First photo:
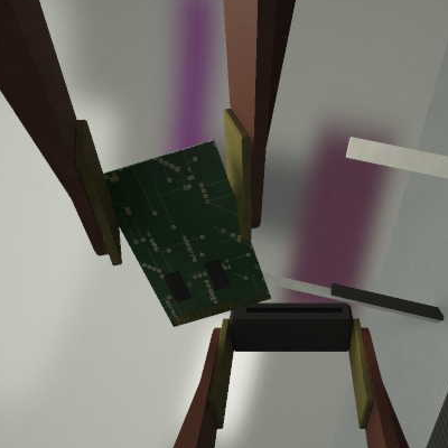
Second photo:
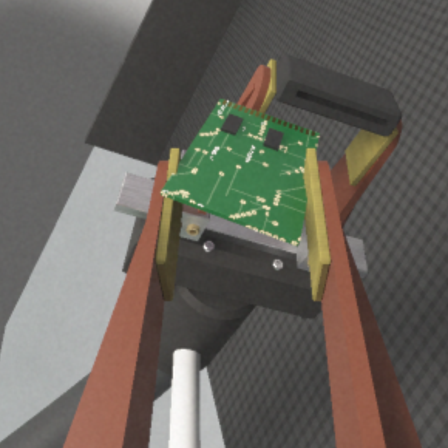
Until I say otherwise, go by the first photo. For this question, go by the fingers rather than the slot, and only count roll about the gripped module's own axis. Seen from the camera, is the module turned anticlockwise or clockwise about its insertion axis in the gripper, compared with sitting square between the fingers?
Clockwise

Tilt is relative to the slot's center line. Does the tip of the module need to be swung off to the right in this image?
No.

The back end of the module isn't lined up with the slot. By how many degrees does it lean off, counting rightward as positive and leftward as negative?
-14.6°

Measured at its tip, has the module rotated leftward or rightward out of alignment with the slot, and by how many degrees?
Rightward, 14.6°

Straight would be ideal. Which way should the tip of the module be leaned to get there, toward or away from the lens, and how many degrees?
Away from the lens, 5.3°

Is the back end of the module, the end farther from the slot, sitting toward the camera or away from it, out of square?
Away from it

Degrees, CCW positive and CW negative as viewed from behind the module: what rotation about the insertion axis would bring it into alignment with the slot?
-7.1°

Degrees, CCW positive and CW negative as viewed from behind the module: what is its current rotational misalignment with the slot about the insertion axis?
7.1°

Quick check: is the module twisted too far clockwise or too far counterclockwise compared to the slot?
counterclockwise

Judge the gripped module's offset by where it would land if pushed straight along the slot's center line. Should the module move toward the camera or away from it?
away

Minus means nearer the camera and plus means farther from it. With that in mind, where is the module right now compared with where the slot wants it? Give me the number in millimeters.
-6 mm

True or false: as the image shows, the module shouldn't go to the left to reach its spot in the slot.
True

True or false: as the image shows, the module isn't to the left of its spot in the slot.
False
